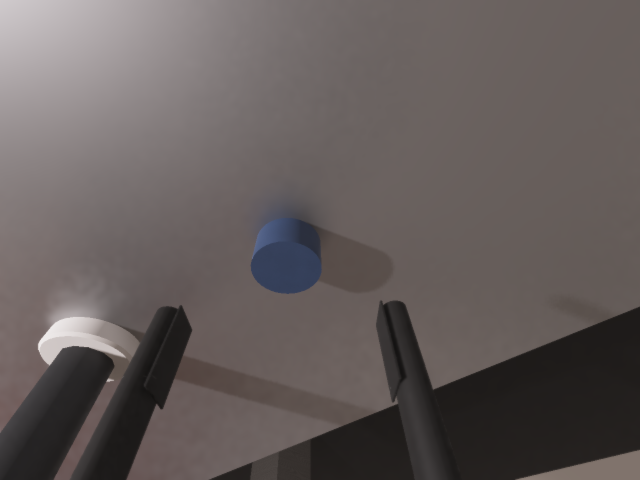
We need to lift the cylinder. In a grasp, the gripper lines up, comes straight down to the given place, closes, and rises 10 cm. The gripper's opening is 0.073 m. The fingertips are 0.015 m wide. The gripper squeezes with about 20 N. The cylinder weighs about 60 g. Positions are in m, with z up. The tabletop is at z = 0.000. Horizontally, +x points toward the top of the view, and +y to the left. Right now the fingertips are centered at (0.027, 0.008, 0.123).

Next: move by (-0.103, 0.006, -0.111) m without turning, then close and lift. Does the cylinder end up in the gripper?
No

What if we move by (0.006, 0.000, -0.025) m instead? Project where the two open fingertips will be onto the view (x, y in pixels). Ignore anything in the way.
(202, 262) and (368, 258)

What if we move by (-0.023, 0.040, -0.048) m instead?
(154, 275) and (286, 272)
